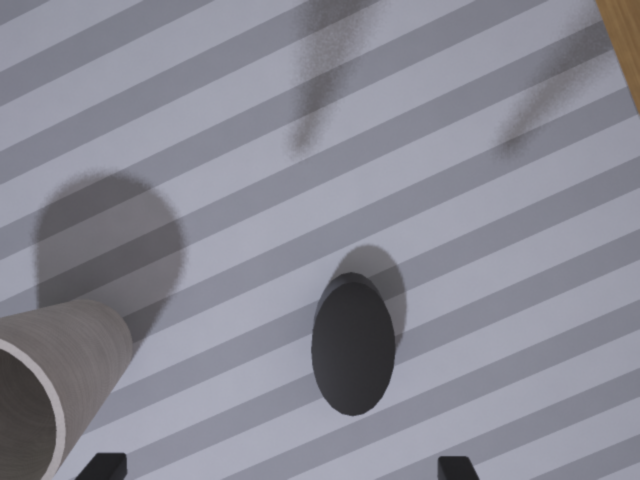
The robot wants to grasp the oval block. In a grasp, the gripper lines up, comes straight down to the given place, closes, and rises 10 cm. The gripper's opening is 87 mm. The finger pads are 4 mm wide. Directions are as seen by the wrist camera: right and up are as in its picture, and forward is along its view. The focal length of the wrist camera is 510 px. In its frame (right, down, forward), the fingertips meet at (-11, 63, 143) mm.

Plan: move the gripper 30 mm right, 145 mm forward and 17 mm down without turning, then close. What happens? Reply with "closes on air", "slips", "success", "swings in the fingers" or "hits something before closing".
success

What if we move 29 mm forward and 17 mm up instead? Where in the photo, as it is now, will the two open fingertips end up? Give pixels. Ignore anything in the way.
(160, 374) and (417, 377)

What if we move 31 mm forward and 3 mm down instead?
(161, 432) and (416, 435)

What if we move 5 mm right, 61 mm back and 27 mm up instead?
(13, 464) and (554, 470)

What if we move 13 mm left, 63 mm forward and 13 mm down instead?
(152, 428) and (367, 431)

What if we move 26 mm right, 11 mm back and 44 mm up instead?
(211, 313) and (546, 315)

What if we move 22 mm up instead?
(127, 386) and (437, 389)

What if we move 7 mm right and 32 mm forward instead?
(182, 422) and (434, 425)
